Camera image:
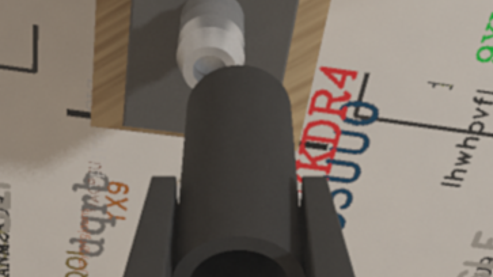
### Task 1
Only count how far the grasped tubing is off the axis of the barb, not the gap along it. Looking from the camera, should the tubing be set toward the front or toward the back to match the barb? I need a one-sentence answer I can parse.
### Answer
It should be set toward the back.
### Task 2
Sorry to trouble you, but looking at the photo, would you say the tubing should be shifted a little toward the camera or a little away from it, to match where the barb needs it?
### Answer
away
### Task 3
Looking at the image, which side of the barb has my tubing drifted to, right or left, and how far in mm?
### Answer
Right, 6.5 mm
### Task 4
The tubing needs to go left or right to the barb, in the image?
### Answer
Left
